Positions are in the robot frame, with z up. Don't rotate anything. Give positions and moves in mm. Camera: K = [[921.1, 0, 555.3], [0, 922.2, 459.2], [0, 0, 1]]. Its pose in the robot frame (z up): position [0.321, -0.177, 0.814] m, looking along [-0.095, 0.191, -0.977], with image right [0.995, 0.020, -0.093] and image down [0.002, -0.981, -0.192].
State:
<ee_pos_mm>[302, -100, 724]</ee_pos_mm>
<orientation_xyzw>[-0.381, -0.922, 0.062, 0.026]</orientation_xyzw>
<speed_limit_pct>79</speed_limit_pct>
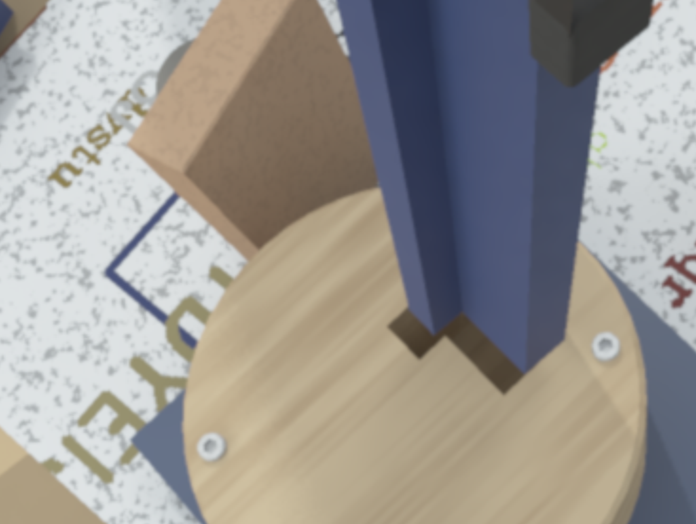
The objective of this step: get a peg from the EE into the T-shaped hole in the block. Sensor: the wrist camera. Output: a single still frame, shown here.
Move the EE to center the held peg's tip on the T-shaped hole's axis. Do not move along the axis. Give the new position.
[296, -99, 724]
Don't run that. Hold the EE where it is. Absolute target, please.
[302, -100, 724]
